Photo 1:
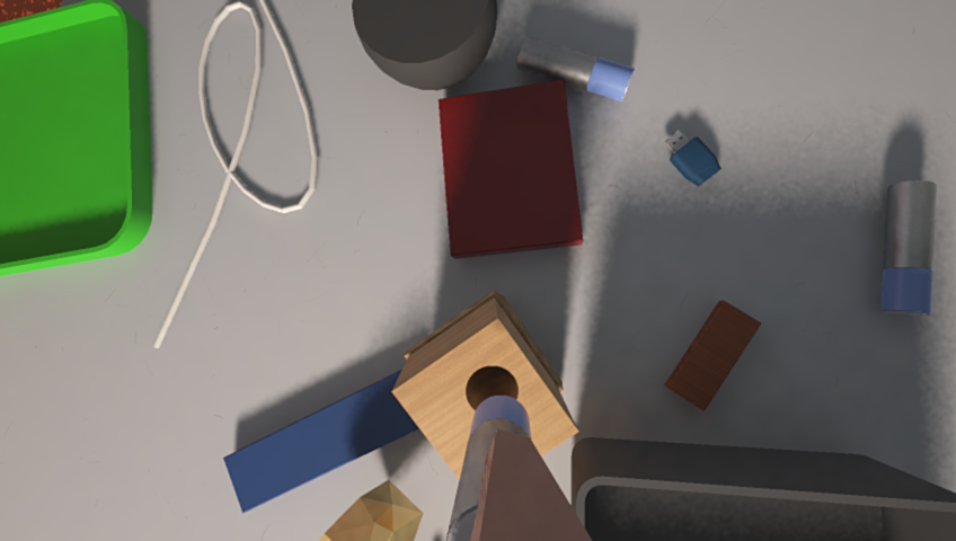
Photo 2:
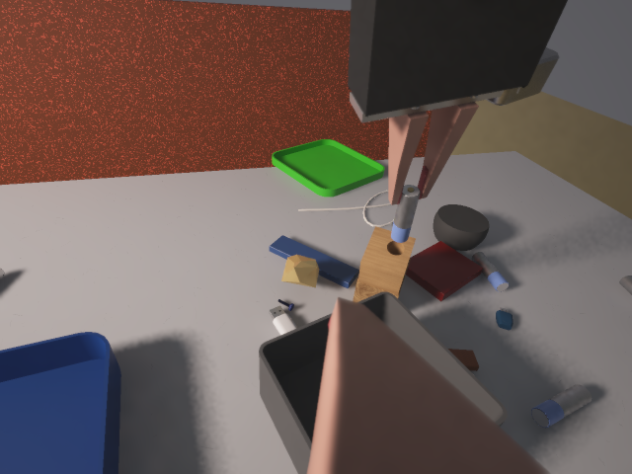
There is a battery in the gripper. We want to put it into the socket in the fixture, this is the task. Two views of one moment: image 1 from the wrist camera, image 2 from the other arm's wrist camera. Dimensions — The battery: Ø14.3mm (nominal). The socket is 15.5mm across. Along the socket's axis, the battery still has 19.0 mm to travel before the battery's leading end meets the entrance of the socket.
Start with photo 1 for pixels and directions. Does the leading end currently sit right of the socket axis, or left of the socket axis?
Right

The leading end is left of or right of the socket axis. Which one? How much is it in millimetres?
1.6 mm right

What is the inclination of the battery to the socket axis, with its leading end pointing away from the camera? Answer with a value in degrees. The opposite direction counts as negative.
5
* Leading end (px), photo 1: (501, 422)
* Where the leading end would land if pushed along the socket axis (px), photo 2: (396, 249)
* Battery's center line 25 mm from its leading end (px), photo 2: (404, 215)
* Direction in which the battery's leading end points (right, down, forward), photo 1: [0.06, -0.05, 1.00]

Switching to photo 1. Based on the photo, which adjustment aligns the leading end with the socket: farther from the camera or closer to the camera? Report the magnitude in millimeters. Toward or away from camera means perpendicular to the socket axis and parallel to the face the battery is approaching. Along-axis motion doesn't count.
1.0 mm closer

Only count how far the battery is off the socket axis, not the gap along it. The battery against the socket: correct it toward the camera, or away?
toward the camera
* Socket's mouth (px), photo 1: (492, 391)
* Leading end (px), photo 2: (399, 236)
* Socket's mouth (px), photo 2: (395, 247)
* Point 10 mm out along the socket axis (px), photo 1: (493, 405)
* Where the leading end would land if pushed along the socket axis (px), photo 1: (497, 394)

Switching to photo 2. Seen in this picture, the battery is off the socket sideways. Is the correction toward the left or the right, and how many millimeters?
Toward the left, 0.7 mm

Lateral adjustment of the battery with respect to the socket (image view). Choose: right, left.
Left

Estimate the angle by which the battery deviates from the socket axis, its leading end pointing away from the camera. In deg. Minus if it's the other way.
-6

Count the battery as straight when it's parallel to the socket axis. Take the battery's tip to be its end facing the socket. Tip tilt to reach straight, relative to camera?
6° away from the camera.
